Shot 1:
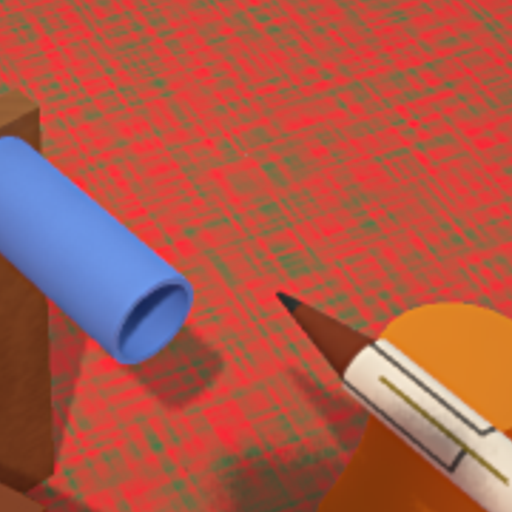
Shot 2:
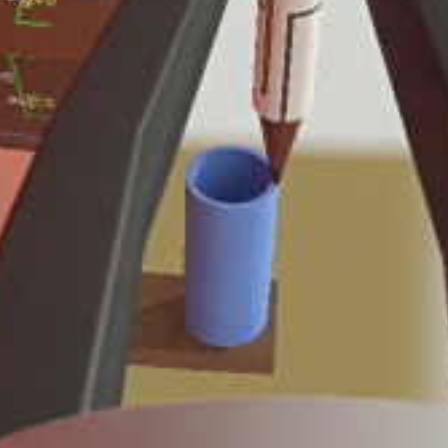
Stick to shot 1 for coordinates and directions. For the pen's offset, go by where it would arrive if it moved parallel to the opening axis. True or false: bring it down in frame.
True
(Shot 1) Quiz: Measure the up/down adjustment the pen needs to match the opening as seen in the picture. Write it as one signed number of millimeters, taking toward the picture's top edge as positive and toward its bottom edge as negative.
-18.6 mm
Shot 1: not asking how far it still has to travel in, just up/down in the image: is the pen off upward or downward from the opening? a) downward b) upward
b
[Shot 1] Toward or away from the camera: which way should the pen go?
Toward the camera
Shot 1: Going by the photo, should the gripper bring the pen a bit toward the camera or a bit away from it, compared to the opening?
A bit toward the camera, 1.7 mm.
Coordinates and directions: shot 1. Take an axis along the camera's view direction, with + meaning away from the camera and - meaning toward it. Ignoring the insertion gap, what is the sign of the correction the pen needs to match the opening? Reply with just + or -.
-
